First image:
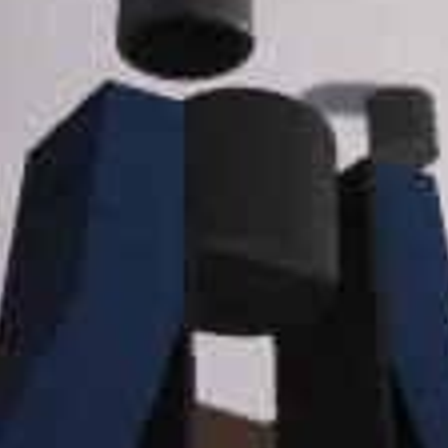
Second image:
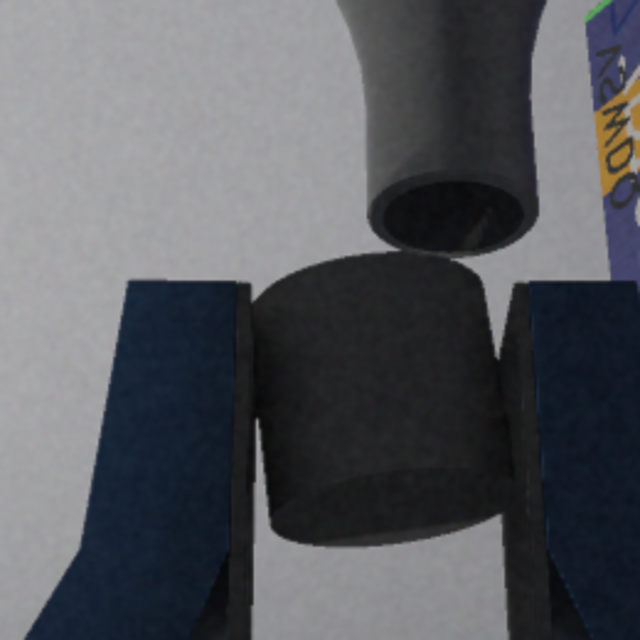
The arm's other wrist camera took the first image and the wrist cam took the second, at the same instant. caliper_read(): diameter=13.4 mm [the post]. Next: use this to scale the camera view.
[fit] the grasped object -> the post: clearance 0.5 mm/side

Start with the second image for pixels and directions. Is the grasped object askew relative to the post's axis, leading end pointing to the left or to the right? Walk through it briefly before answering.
Leading end at (365, 302)
10 mm back along its center line: (383, 427)
If it were straight, that would be at (367, 424)
The difference has a component of 15.8 px to the right
At about 13.82 px/mm, that's 15.8 / 13.82 = 1.1 mm
Its tail end leans asin(1.1 / 10) = 6° that way, so its leading end points to the left
Final answer: Left
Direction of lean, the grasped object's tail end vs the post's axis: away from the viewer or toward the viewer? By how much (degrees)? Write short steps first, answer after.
If it were straight, the grasped object would be seen about 62° from end-on
It's seen about 67° from end-on
Its tail end leans 67 - 62 = 5° away from the viewer, so its leading end points toward the viewer
Final answer: 5 degrees away
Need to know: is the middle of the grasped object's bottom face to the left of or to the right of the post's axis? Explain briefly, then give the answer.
Leading end at (365, 302), post at (453, 218)
Gap along the axis ≈ 7.9 mm
Pushed straight on, it lands at (363, 212)
Its miss has a component of 89.1 px to the left
Scale that way ≈ 12.89 px/mm
Offset = 89.1 / 12.89 = 6.9 mm
Final answer: Left
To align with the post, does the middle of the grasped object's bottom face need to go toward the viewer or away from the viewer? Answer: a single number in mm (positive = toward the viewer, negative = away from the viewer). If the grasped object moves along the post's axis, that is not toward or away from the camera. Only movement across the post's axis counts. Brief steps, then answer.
The second image: leading end at (365, 302), post at (453, 218)
The first image: leading end at (243, 141), post at (185, 47)
Let g be the gap along the axis, d the offset away from the second image's camera, and s the offset to the right in the second image
s ≈ -6.9 mm
In the second image it looks 6.0 mm out along the axis: 0.86 g + 0.51 d + 0.01 s = 6.0
In the first image it looks 9.0 mm out along the axis: 0.85 g - 0.47 d - 0.24 s = 9.0
Solving: g = 7.9 mm, d = -1.4 mm
Final answer: -1.4
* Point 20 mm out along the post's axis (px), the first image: (185, 239)
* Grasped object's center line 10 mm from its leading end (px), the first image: (239, 230)
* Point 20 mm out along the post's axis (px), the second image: (464, 457)
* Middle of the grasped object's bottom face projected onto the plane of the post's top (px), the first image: (241, 70)
